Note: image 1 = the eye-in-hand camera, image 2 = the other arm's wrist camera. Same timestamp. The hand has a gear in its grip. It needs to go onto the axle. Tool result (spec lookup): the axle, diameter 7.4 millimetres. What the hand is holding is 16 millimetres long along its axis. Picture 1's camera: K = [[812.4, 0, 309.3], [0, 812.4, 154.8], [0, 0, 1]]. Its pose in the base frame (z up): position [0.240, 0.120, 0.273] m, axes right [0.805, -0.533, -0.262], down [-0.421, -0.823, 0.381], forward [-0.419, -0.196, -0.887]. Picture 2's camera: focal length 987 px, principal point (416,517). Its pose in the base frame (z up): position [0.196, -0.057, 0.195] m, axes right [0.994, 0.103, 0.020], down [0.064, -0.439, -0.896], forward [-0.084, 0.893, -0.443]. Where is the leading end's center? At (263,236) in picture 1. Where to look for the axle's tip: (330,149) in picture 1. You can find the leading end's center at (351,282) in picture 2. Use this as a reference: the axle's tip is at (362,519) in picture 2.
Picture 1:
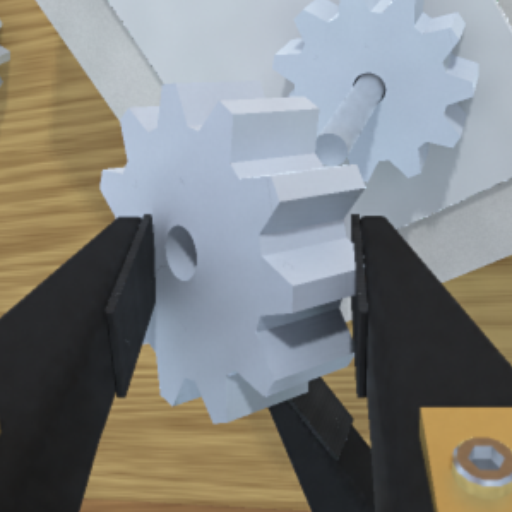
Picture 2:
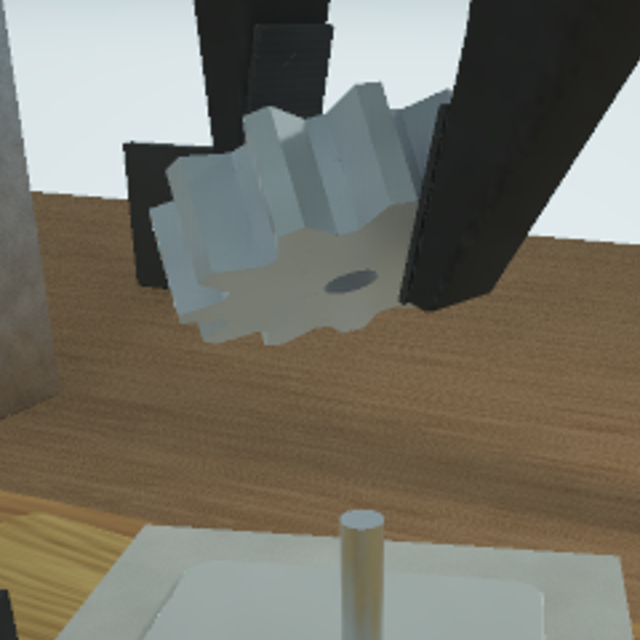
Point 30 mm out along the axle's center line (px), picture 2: (361,341)
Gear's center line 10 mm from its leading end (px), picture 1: (213,246)
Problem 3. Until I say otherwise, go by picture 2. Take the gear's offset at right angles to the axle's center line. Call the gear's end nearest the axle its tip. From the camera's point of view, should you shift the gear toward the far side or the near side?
The near side
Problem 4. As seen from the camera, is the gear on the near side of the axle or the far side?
far
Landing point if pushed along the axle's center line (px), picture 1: (321,149)
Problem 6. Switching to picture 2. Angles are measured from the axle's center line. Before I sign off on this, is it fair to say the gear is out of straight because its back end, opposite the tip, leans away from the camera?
Yes
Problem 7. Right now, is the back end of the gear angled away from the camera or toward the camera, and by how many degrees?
Away from the camera, 31.5 degrees
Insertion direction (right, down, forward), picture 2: [-0.02, 0.90, 0.44]
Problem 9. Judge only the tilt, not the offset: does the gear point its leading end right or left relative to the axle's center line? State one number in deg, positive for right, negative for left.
15.8
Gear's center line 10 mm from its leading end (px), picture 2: (332,219)
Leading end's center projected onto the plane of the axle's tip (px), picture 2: (353,515)
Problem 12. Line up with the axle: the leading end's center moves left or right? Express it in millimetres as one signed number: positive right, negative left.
1.4
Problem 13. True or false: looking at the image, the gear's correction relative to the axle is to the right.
True
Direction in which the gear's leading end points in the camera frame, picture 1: [0.74, -0.09, 0.67]
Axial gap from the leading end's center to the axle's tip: 38.6 mm
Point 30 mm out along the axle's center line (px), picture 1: (288,214)
